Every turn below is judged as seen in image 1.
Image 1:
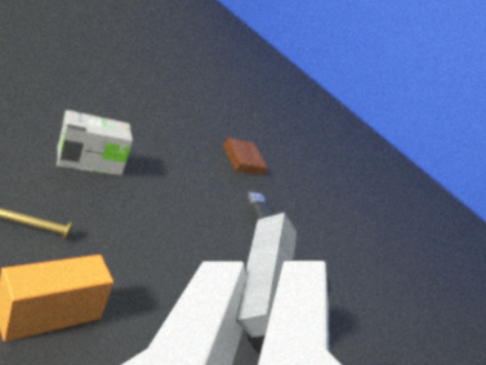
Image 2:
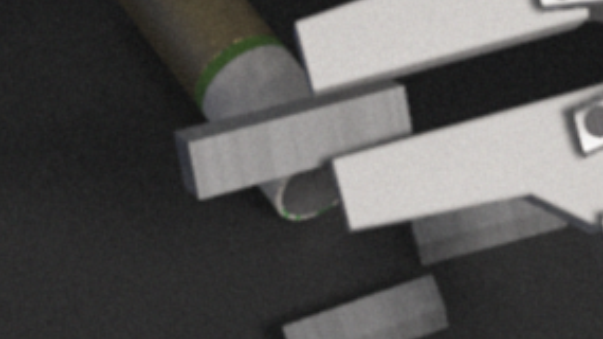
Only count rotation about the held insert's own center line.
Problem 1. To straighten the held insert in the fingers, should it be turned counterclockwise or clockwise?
Clockwise
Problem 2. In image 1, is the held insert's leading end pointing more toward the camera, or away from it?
Away
